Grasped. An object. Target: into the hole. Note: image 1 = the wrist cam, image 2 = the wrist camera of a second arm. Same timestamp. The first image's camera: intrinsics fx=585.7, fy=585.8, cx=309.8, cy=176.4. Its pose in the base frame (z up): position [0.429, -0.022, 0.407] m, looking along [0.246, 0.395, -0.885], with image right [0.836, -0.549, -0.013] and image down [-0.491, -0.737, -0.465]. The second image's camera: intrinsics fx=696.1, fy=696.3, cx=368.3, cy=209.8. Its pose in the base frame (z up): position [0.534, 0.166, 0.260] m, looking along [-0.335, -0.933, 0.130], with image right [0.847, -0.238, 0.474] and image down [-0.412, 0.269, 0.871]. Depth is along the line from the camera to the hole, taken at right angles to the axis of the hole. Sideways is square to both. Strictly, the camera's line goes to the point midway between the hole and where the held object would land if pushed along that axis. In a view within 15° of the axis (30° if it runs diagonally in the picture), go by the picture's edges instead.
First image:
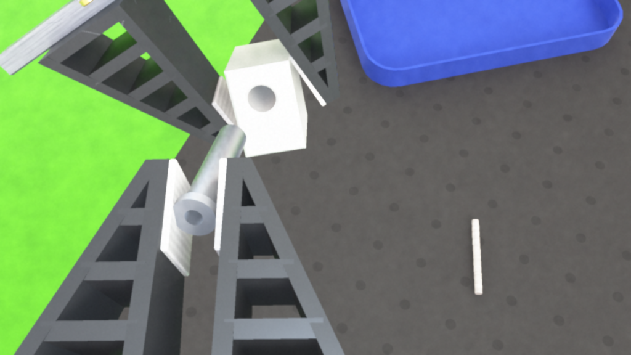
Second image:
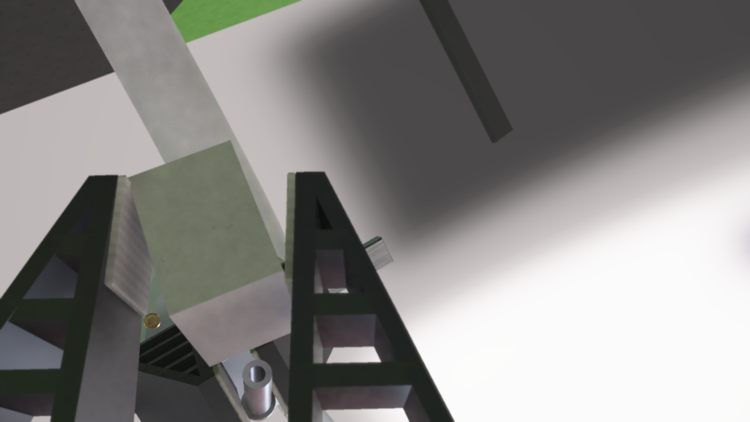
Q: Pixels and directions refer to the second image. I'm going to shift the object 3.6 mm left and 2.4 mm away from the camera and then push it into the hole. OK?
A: No. That move goes the wrong way. Swing the object's tail end 7 deg right and 7 deg toward the camera, pivoting on its tip. Move the object 3.6 mm right and 2.4 mm away from the camera. Then slide it straight in.
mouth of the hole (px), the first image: (261, 99)
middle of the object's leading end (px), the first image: (232, 136)
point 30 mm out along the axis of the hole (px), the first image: (249, 148)
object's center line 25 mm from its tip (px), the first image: (199, 206)
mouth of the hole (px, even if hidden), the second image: (239, 304)
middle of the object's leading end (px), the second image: (257, 374)
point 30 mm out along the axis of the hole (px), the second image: (267, 357)
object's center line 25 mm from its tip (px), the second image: (258, 400)
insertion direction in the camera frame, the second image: [-0.04, -0.49, -0.87]
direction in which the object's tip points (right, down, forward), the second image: [0.13, -0.46, -0.88]
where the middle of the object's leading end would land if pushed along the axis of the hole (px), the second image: (227, 326)
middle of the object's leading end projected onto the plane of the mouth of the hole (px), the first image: (247, 91)
